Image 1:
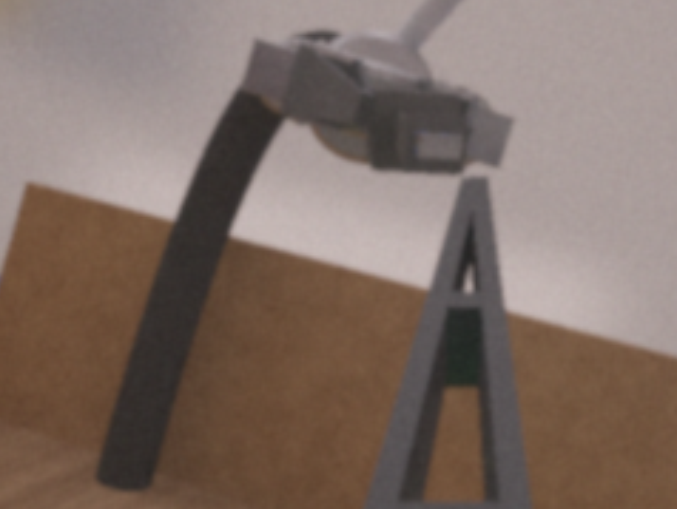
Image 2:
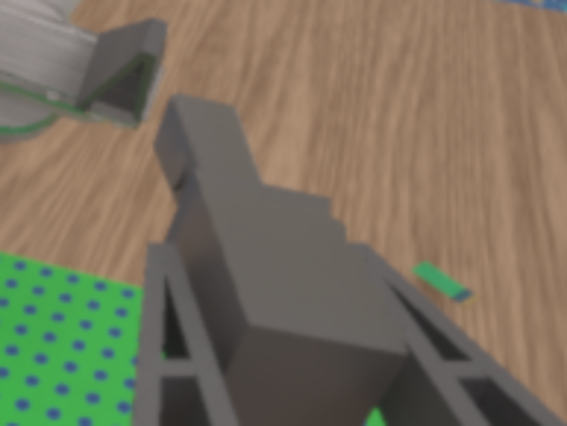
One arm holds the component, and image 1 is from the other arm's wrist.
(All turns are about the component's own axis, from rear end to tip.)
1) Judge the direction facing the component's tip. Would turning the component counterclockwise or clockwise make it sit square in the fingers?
Clockwise
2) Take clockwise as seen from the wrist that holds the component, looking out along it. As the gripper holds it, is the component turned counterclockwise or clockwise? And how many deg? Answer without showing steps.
Clockwise, 13.3°
